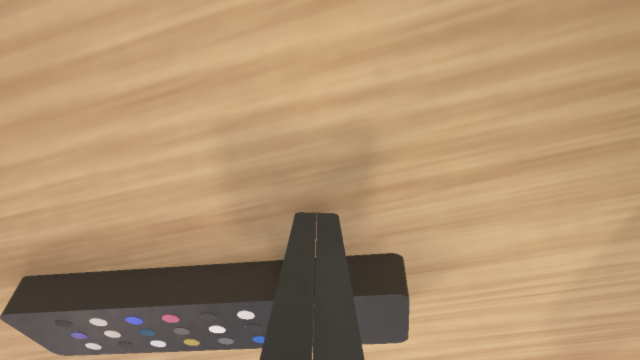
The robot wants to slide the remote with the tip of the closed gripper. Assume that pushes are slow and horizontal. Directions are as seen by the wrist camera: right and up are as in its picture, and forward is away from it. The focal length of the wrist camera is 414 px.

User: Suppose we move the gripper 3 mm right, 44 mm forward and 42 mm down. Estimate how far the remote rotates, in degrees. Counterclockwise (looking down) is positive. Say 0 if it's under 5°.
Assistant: -19

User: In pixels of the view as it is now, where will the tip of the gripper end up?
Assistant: [324, 306]

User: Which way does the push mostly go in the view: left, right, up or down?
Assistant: down

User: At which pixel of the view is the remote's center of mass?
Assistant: [212, 309]
